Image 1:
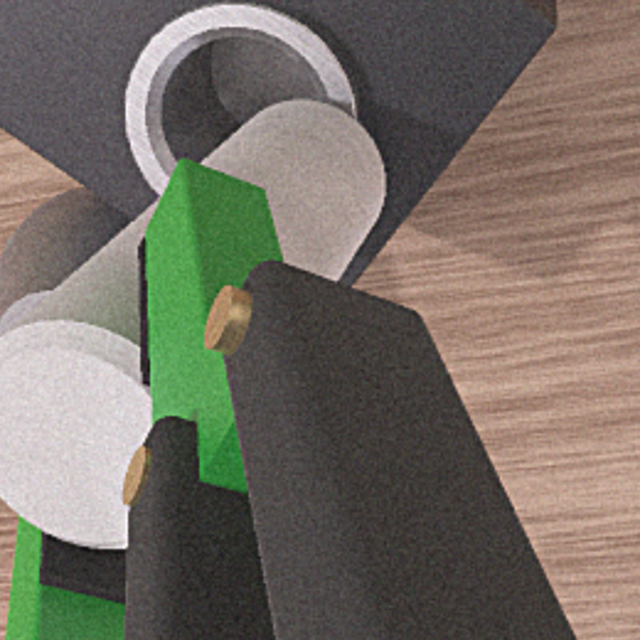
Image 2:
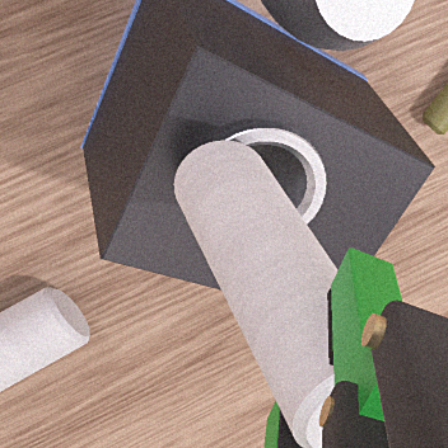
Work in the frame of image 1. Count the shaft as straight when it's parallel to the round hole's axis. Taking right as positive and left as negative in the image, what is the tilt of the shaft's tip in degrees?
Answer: 5°
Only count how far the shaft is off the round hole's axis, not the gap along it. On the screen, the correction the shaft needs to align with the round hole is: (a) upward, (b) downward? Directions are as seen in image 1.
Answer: (a) upward
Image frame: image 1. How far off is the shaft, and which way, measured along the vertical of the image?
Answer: 7.1 mm toward the bottom
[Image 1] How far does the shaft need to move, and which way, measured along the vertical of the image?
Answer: 7.1 mm toward the top
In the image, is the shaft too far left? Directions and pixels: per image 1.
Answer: No
